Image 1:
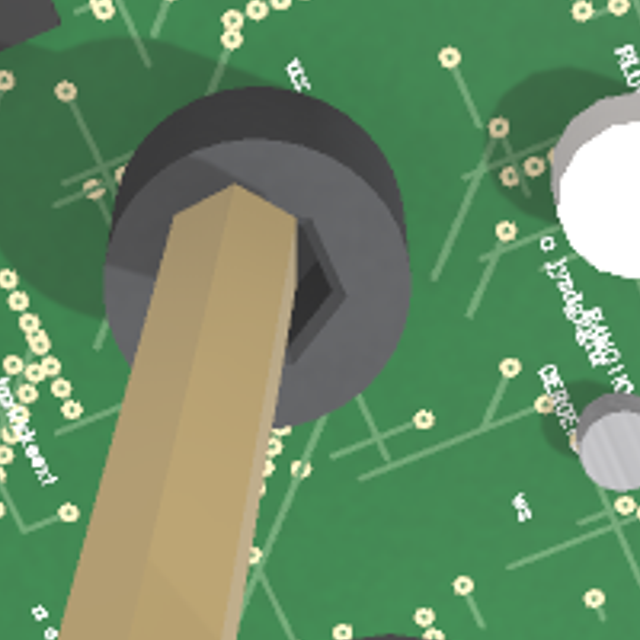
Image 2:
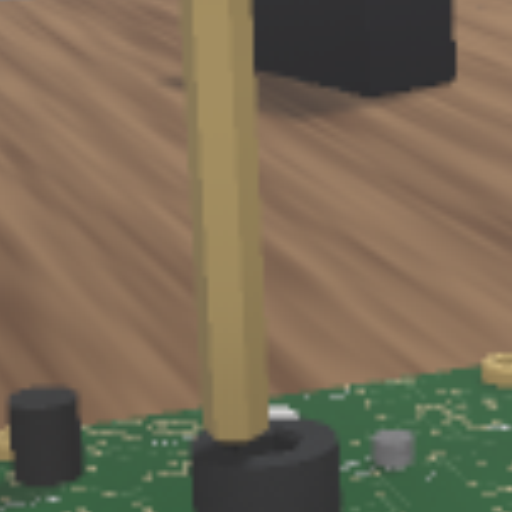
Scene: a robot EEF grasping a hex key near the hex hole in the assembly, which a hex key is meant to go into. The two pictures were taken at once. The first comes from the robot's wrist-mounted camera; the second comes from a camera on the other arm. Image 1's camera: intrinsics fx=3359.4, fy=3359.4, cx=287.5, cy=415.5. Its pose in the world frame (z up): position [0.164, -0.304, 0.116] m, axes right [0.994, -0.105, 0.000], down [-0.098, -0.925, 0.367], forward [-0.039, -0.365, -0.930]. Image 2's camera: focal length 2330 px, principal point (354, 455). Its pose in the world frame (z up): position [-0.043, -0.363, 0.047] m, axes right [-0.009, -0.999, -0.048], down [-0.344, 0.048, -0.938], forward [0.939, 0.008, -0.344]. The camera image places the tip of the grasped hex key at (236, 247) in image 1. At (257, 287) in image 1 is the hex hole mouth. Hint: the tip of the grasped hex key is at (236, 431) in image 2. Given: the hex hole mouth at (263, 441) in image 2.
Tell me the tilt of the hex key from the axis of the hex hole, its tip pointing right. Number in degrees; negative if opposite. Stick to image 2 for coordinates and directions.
-1

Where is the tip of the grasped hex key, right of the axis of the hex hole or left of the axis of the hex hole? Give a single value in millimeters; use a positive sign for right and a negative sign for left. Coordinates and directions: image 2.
-2.4

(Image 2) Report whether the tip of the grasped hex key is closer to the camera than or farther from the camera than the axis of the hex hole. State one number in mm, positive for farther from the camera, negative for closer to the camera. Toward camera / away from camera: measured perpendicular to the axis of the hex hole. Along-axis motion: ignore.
-0.5

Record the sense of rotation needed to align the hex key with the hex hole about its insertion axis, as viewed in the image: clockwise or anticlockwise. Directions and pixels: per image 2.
anticlockwise

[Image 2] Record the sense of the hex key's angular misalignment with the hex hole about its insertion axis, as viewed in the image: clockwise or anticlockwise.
clockwise

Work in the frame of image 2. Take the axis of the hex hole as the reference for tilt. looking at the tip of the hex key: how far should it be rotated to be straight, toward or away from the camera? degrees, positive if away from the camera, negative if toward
-4°

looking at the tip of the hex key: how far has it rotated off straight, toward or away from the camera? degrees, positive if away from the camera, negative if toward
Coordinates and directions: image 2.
+4°
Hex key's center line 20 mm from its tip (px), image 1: (196, 428)
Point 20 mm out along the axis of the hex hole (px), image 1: (252, 458)
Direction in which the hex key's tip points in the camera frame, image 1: [0.06, -0.39, 0.92]
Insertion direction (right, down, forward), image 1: [0.00, -0.37, 0.93]
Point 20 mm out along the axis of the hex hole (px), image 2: (249, 226)
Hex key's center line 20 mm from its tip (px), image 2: (226, 220)
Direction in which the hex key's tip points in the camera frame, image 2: [0.02, 0.91, 0.41]
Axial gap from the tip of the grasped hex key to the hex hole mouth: 1.3 mm
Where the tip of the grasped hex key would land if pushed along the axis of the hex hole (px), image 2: (237, 444)
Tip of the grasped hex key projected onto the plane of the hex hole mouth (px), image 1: (236, 237)

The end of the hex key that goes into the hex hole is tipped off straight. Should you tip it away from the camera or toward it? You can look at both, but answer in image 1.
away
